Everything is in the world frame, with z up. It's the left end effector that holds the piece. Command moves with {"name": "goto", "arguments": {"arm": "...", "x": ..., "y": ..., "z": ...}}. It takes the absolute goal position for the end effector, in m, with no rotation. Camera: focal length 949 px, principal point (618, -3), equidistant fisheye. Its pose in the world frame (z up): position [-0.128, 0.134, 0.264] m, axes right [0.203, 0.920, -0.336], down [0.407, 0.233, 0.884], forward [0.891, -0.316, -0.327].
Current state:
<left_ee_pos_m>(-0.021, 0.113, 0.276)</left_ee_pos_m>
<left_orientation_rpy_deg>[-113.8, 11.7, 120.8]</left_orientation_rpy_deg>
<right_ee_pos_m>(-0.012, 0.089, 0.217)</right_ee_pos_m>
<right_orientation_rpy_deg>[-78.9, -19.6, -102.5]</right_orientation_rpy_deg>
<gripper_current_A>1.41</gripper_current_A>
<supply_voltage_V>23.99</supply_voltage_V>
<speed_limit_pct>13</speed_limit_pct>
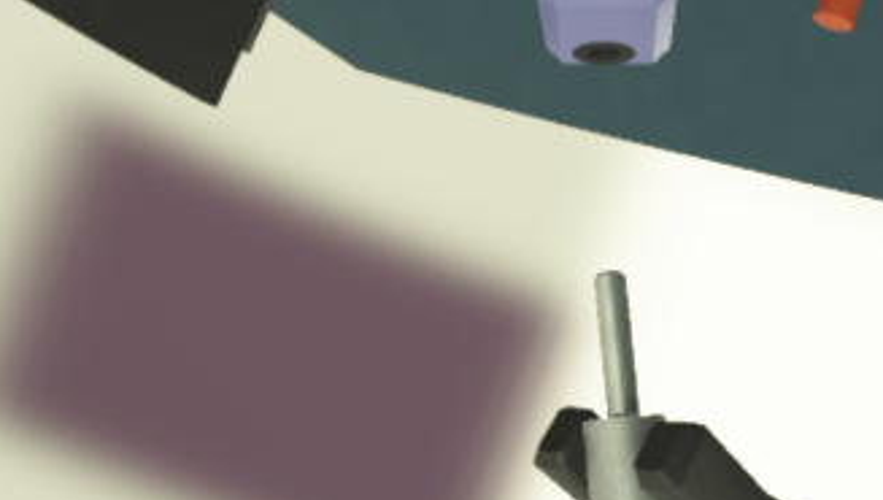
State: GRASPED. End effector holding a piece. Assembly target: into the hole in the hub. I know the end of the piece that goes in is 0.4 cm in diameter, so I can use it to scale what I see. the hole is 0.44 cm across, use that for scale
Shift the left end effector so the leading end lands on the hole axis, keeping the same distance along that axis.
{"name": "goto", "arguments": {"arm": "left", "x": -0.019, "y": 0.112, "z": 0.276}}
